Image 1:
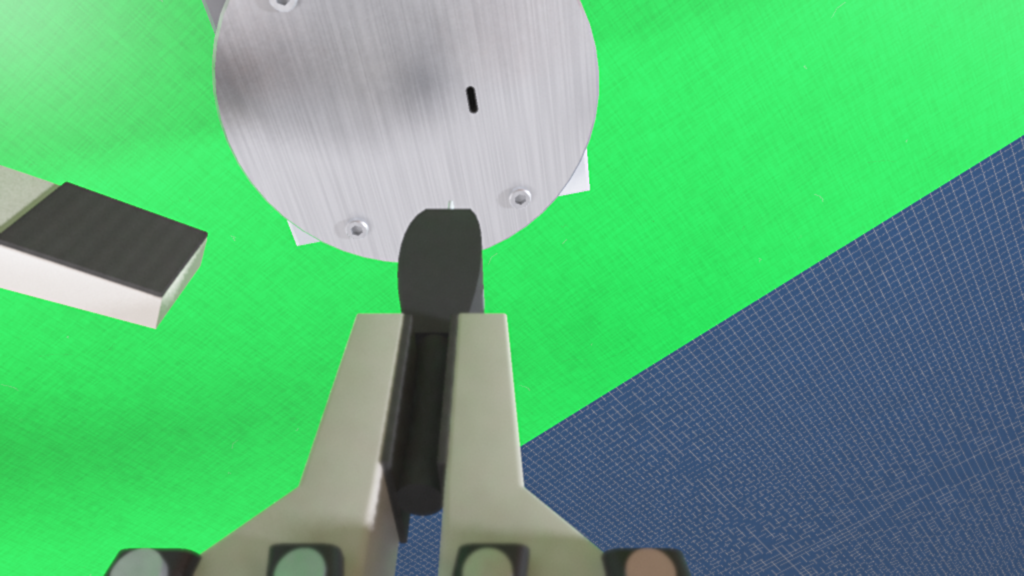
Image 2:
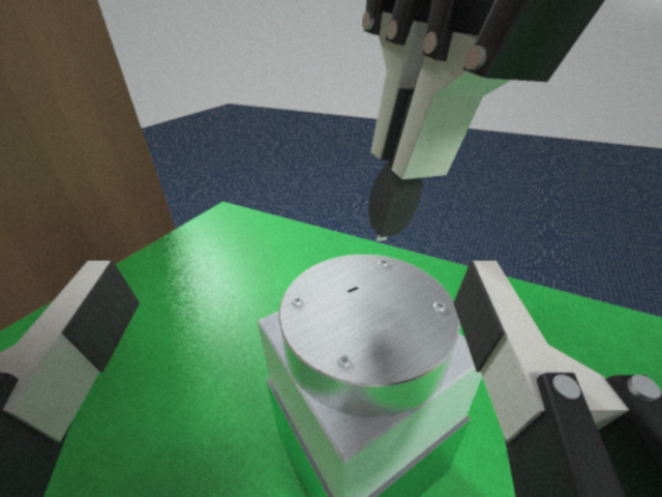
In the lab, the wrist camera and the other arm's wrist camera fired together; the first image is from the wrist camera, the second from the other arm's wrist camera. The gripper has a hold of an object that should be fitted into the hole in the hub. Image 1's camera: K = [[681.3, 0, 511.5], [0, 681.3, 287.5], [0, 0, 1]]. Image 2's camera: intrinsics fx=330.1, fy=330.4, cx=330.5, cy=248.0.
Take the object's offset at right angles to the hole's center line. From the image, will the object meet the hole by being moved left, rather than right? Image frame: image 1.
No
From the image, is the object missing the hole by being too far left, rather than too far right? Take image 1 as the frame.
Yes
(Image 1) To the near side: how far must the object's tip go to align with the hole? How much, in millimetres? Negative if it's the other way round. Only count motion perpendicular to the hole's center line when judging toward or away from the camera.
8.1
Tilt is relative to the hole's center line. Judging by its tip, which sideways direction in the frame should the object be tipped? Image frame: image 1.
Left
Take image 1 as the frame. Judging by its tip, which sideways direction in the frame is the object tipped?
Right
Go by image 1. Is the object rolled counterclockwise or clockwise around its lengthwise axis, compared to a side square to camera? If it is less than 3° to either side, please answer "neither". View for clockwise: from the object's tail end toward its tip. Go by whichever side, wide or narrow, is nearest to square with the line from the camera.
counterclockwise
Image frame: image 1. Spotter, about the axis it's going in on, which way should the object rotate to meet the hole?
Counterclockwise
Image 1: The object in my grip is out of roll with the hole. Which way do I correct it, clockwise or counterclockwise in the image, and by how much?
Counterclockwise, by 7.2°.
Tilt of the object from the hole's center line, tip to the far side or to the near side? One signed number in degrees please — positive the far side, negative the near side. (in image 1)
-5.8
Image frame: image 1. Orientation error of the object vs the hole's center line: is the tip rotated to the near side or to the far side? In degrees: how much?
near side, 5.8°
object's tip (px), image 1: (451, 210)
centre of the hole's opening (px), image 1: (472, 100)
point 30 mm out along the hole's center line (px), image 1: (488, 163)
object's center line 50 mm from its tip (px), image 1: (425, 448)
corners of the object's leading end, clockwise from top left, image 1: (448, 199), (453, 199), (454, 221), (449, 221)
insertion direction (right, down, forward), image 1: [-0.14, -0.58, 0.80]
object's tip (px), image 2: (381, 239)
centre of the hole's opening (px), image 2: (352, 289)
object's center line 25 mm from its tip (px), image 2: (397, 186)
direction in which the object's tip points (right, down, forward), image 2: [-0.15, 0.76, 0.63]
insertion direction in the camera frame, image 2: [0.02, 0.82, 0.57]
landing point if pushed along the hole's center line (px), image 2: (377, 292)
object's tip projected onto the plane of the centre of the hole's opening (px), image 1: (441, 143)
